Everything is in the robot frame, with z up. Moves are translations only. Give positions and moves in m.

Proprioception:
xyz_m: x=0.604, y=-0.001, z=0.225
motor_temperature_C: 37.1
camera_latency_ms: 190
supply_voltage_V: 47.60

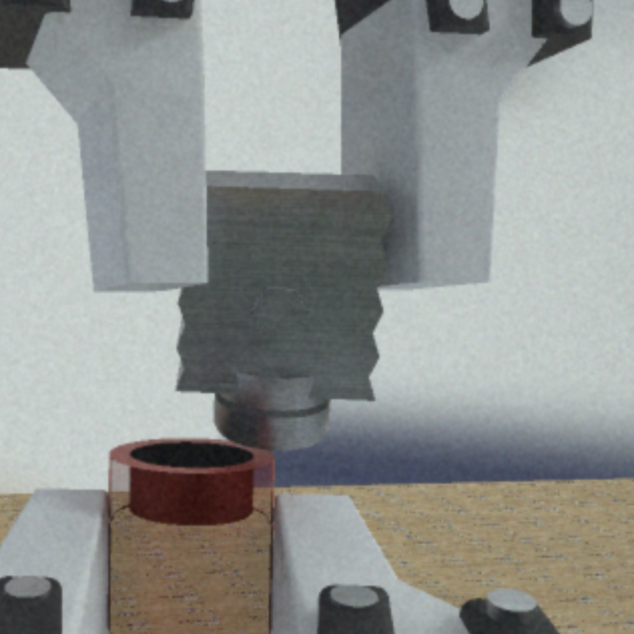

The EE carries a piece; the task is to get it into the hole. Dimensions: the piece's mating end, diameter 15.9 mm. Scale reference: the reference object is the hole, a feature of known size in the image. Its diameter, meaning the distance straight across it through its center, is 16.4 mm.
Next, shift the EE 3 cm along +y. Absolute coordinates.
x=0.604, y=0.029, z=0.225
